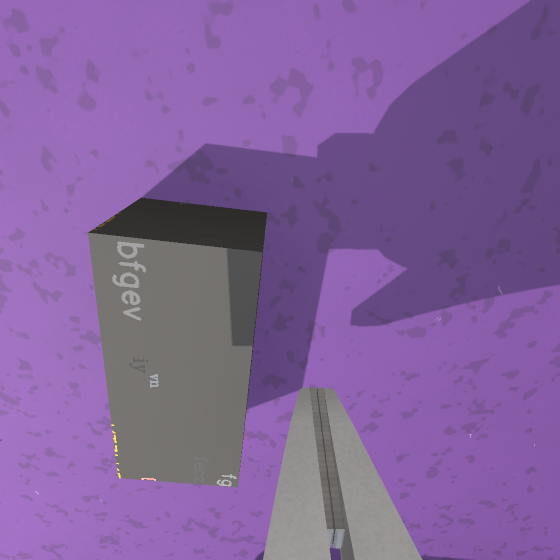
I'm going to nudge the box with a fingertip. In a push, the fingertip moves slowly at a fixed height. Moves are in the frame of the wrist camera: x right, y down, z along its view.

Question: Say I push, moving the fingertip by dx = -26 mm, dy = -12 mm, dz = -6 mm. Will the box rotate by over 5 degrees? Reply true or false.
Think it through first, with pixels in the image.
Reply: The push goes from (315, 394) to (210, 352).
In the image, it goes mostly left.
The center of mass is at (191, 347). Projected to the push's height, it's at (183, 368).
The push's line passes above the center of mass.
Pushing left, above the center of mass, turns it counterclockwise.
Answer: true

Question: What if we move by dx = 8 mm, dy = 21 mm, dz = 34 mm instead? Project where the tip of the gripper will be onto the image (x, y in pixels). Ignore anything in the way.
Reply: (327, 423)

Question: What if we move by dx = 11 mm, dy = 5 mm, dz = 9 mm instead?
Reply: (351, 403)

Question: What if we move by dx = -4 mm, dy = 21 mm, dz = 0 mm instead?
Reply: (298, 475)
